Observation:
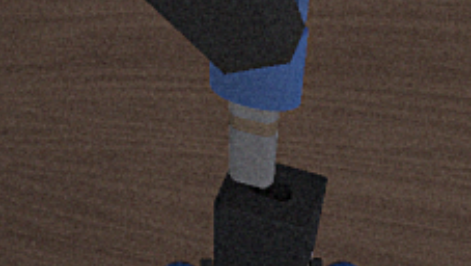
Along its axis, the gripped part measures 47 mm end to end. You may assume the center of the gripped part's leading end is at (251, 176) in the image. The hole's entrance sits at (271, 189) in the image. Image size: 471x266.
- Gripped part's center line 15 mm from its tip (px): (254, 99)
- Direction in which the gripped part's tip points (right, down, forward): [0.02, 0.52, 0.86]
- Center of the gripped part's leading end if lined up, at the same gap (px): (273, 171)
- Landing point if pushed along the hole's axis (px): (250, 194)
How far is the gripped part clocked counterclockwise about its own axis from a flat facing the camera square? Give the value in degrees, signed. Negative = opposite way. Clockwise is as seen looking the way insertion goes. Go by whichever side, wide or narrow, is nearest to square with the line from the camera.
-16
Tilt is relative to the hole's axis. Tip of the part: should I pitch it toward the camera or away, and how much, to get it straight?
Toward, 2°
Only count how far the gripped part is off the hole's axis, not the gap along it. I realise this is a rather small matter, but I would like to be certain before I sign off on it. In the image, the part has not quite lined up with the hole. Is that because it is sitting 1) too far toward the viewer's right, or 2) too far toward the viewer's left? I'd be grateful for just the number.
2
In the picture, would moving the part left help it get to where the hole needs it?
No
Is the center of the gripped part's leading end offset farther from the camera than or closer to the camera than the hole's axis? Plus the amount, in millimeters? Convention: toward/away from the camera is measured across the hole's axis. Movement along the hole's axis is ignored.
Closer, 1.2 mm
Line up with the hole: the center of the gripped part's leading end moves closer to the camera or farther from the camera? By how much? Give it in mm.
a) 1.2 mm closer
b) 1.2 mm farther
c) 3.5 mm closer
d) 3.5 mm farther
b
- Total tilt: 2 degrees
